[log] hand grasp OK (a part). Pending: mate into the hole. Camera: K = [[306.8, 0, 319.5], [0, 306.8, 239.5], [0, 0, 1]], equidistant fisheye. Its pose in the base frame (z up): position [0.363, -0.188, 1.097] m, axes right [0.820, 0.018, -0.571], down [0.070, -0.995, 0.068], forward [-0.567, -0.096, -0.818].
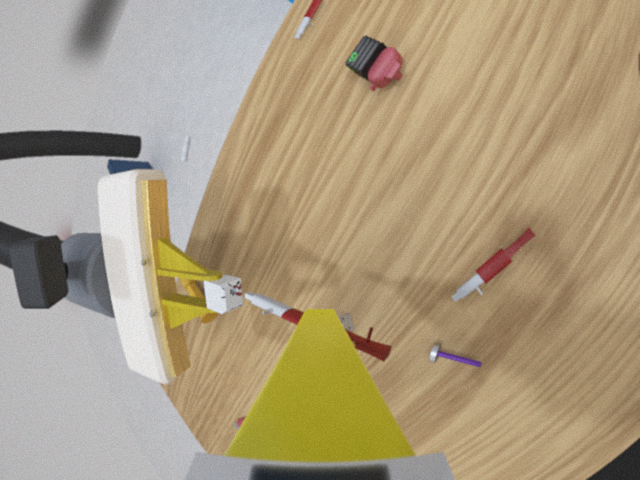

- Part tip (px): [248, 294]
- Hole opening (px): [233, 291]
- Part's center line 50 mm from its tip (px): [337, 334]
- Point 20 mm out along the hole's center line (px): [259, 298]
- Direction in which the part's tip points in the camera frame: [-0.85, -0.24, 0.48]
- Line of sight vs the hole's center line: 41.2°
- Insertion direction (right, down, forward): [-0.82, -0.07, 0.57]
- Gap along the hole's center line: 16.7 mm
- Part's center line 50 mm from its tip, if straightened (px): [335, 317]
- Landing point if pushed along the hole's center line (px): [227, 288]
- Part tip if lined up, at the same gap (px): [255, 297]
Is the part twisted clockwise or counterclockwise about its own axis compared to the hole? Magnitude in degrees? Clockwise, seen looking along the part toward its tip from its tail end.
Unclear from this view: somewhere between 13.0° clockwise and 21.0° counterclockwise. I'd look again from closer, or from another side.
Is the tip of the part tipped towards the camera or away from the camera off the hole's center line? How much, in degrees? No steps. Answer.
Towards, 8.1°
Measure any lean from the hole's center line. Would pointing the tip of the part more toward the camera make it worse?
Yes
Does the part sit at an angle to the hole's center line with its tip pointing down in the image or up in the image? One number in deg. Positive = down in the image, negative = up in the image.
-7.3
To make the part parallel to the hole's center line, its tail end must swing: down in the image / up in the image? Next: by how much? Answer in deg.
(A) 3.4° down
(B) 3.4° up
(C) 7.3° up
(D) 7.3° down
C
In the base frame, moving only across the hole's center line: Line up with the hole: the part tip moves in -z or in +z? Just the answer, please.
-z
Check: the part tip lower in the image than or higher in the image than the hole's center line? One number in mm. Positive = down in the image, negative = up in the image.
-0.3
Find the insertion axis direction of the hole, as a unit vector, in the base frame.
[-1.00, 0.00, 0.00]
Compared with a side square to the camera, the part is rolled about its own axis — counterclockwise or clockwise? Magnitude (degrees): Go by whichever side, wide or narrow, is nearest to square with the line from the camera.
Unclear from this view: somewhere between 5.0° counterclockwise and 39.0° counterclockwise. A closer look or another angle would help.
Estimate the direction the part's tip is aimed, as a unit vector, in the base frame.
[-0.98, 0.18, 0.08]
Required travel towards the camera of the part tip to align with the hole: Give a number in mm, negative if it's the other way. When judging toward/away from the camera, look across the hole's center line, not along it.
-5.0
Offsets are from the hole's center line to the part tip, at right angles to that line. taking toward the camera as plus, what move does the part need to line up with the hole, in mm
-5.0 mm
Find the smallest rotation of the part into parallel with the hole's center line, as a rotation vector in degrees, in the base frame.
[0, -4, 10]
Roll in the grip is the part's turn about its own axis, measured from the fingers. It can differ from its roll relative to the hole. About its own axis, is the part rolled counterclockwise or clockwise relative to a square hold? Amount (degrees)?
Unclear from this view: probably between 16.0° clockwise and 18.0° counterclockwise. I'd look again from closer, or from another side.
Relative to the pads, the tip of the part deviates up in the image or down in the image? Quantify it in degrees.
Up, 8.1°
